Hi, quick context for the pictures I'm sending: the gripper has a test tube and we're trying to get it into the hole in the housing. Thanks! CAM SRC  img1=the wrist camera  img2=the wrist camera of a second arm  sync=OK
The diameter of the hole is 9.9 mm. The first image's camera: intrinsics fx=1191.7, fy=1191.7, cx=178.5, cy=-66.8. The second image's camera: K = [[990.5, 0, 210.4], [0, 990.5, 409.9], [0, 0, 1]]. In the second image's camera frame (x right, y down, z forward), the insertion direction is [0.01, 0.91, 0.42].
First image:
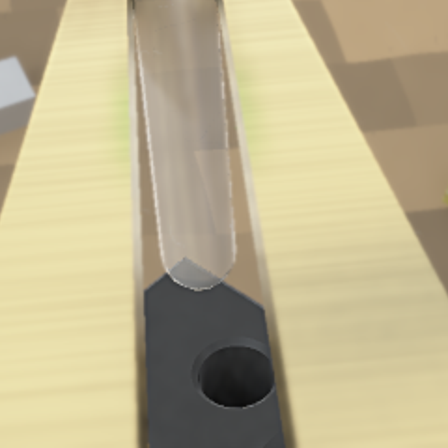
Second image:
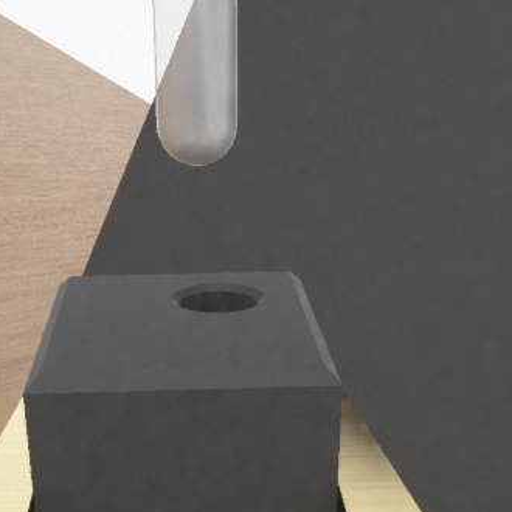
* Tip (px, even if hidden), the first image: (201, 278)
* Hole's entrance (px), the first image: (236, 371)
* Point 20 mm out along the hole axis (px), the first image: (226, 252)
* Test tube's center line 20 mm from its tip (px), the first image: (188, 146)
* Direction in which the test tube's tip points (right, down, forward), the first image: [0.08, 0.88, 0.47]
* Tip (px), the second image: (197, 164)
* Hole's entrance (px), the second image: (217, 297)
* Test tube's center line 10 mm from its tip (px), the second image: (196, 70)
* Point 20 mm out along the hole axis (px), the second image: (216, 128)
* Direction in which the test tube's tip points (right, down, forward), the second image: [0.01, 0.91, 0.42]
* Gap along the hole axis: 17 mm
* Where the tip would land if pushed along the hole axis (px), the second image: (200, 304)
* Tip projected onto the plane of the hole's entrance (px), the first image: (210, 375)

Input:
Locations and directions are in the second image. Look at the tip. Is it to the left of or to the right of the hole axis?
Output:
Left

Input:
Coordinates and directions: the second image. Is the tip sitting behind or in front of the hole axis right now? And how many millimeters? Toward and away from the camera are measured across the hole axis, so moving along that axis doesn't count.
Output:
3 mm in front

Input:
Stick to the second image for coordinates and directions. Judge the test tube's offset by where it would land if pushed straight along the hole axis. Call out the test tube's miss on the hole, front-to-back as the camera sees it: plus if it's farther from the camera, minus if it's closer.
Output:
-3 mm

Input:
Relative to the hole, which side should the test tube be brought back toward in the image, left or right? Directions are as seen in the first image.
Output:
Right

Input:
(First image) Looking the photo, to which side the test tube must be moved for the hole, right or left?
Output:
Right
